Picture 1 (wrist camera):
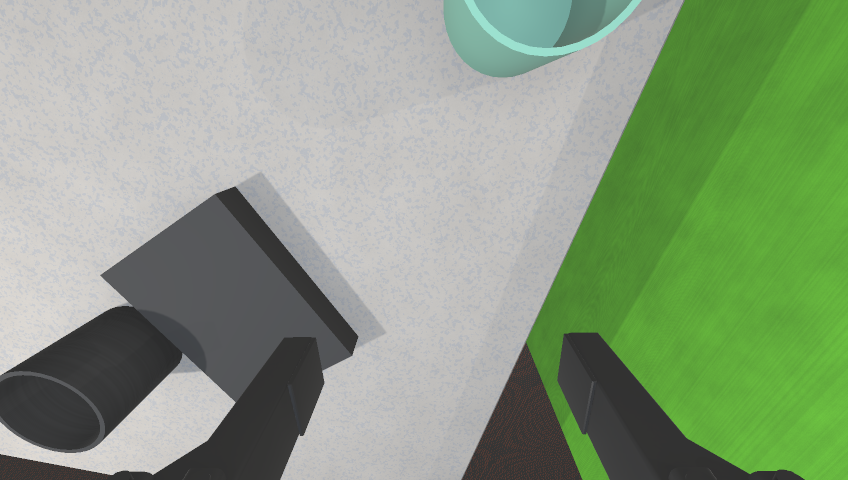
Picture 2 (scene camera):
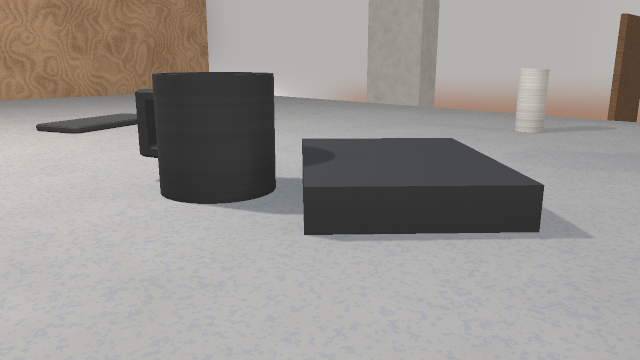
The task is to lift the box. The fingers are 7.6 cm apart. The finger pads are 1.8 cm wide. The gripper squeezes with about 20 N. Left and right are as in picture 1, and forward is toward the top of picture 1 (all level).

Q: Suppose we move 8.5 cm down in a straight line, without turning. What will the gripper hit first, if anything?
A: Nothing
